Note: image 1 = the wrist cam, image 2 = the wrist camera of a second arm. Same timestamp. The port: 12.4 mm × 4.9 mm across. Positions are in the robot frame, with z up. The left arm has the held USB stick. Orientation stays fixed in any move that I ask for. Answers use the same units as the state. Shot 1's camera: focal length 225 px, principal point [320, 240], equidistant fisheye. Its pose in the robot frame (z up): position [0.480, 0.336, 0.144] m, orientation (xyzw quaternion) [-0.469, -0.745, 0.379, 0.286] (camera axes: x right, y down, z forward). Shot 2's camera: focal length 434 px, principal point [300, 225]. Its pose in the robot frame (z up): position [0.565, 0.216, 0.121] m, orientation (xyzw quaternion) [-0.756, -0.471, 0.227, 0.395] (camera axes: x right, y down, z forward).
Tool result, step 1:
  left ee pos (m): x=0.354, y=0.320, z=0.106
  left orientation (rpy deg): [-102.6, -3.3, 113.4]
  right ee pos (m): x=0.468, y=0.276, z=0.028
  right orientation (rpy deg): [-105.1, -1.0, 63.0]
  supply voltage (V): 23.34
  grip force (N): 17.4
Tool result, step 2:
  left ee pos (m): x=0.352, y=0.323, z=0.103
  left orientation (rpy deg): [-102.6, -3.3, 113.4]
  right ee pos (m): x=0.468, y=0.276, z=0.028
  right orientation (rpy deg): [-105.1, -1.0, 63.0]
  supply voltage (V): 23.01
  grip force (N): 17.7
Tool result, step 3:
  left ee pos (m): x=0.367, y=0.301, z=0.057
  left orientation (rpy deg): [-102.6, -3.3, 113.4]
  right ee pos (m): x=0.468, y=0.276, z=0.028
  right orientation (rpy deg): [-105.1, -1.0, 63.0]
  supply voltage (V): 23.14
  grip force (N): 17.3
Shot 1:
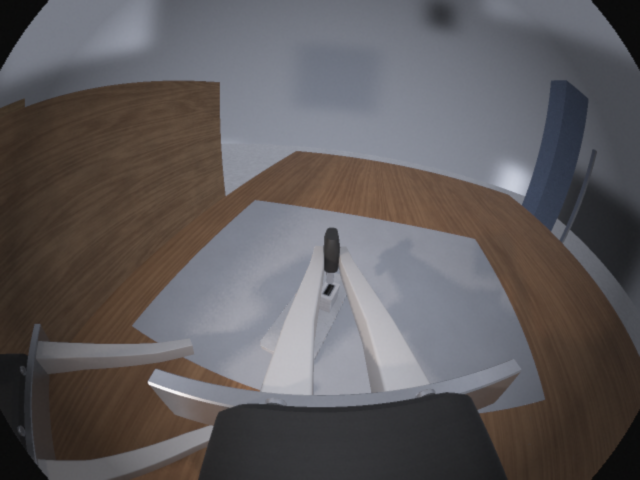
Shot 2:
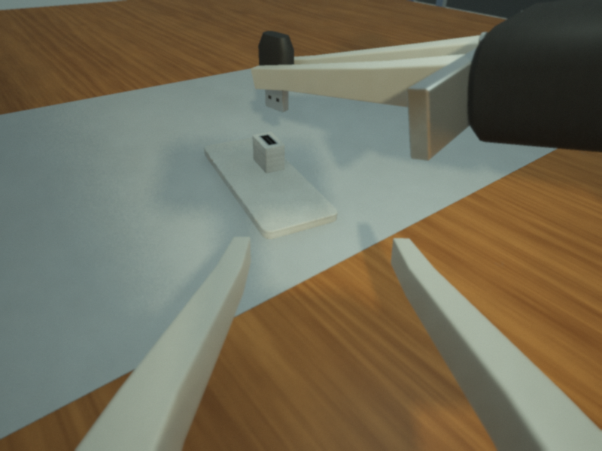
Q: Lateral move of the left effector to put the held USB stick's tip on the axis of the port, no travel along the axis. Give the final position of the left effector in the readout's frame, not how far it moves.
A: x=0.359, y=0.300, z=0.057
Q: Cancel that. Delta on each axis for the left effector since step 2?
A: x=0.015, y=-0.022, z=-0.046
